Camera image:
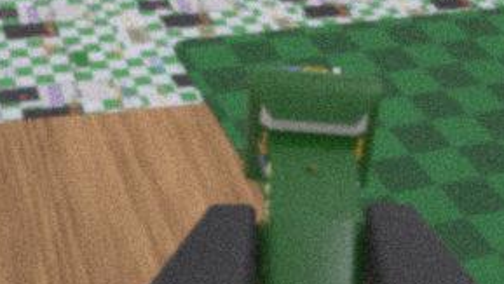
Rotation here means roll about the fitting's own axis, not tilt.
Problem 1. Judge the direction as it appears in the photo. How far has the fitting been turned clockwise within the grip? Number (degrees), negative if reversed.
+5
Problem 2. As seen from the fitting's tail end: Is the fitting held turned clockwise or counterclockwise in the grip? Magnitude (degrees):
clockwise, 5°
